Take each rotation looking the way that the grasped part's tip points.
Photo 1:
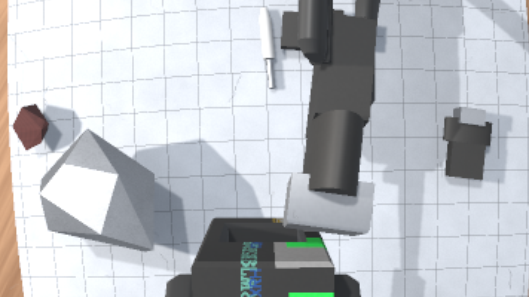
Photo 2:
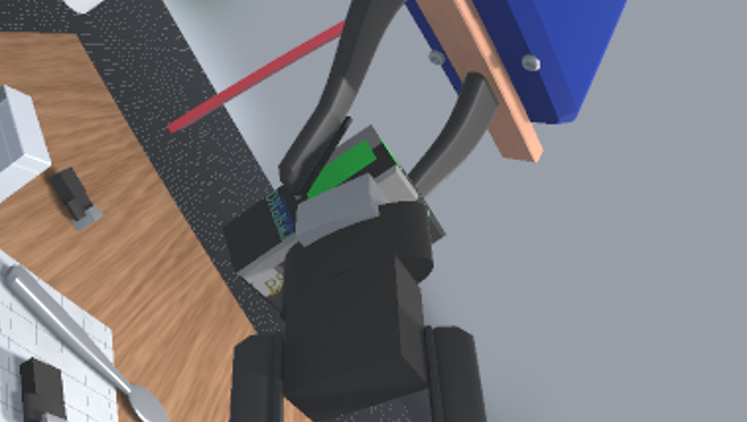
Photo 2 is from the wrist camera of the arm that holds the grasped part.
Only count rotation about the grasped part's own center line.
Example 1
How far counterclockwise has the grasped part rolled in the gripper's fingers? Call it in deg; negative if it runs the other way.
+28
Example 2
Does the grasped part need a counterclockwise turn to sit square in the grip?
no
